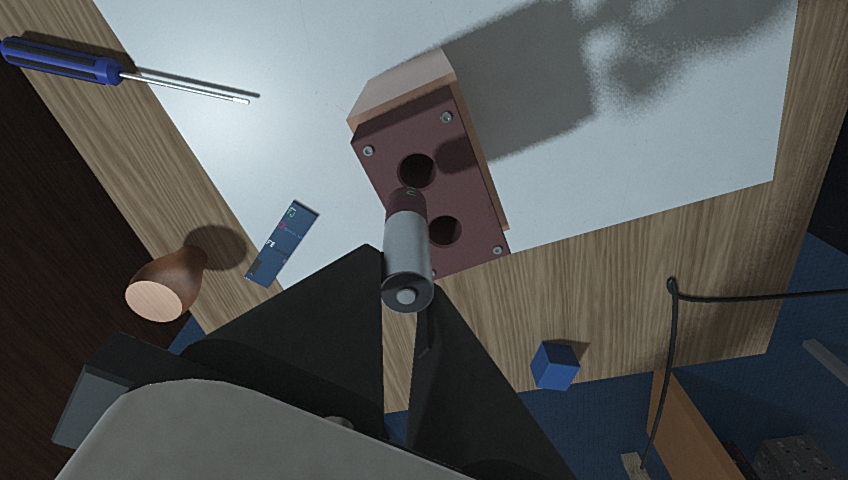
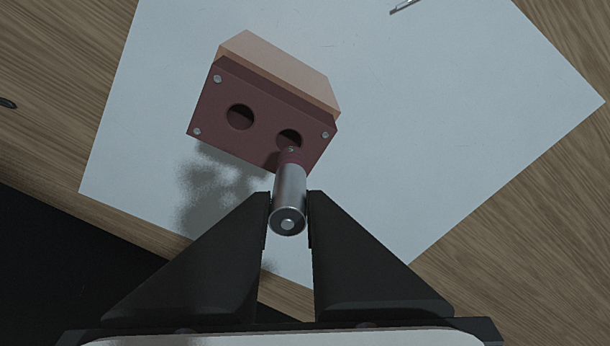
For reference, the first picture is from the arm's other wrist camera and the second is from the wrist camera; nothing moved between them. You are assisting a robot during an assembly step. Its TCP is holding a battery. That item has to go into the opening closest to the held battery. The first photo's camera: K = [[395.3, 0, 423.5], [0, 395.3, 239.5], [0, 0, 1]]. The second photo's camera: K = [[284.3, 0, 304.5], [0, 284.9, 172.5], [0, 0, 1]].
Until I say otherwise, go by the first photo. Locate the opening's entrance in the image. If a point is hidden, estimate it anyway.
(418, 172)

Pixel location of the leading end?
(406, 204)

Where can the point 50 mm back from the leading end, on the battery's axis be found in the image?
(406, 294)

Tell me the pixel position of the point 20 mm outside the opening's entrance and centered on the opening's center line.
(418, 192)

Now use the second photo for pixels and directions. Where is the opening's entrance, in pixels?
(288, 142)

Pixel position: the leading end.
(292, 158)

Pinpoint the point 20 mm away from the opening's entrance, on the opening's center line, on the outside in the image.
(287, 158)

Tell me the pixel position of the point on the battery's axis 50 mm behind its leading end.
(287, 222)

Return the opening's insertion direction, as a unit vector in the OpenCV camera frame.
[-0.02, -0.52, 0.85]

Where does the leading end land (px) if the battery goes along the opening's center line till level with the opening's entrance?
(293, 136)

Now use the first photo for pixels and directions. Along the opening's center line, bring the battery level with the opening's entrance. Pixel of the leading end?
(407, 175)

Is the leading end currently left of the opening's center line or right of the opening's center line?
Left

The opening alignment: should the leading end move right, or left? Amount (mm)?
Right, 4 mm

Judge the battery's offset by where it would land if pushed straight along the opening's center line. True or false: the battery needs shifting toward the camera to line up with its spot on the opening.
True

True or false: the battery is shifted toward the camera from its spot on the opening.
False

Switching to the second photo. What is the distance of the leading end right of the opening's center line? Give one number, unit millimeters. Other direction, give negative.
2

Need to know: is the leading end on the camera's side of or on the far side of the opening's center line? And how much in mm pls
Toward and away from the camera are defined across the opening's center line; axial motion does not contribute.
Camera's side, 4 mm
